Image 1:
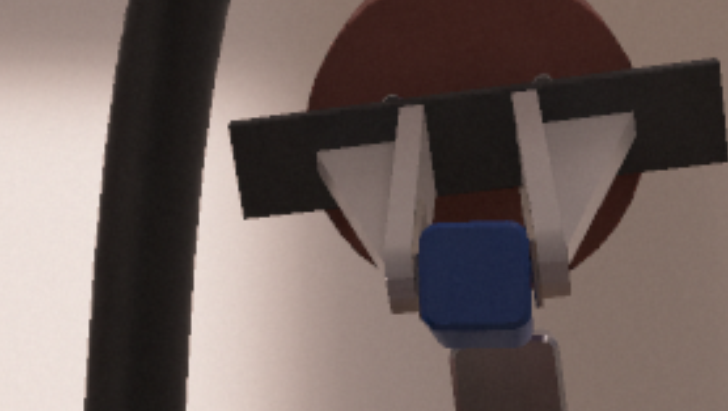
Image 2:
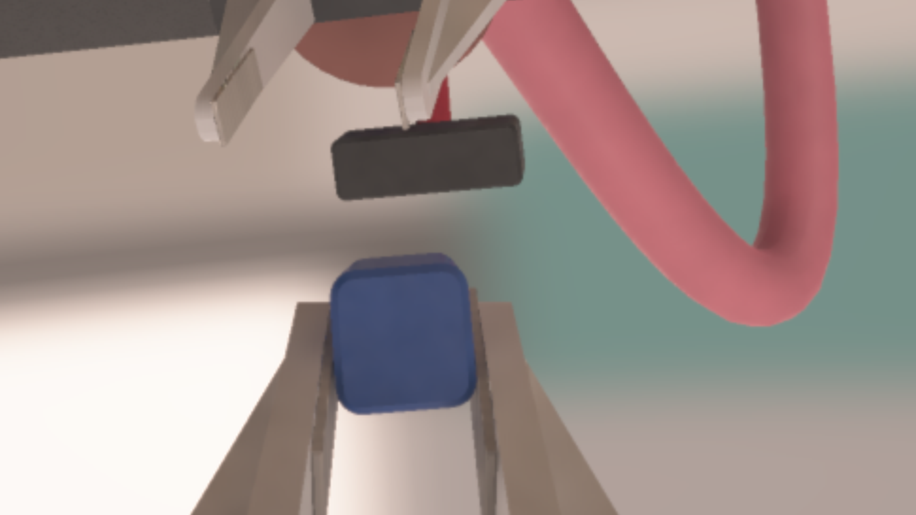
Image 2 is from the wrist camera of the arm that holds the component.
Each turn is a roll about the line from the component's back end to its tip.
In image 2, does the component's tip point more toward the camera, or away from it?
away
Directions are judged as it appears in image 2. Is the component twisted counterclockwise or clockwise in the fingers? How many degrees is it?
counterclockwise, 5°
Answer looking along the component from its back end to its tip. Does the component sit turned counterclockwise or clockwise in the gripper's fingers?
counterclockwise
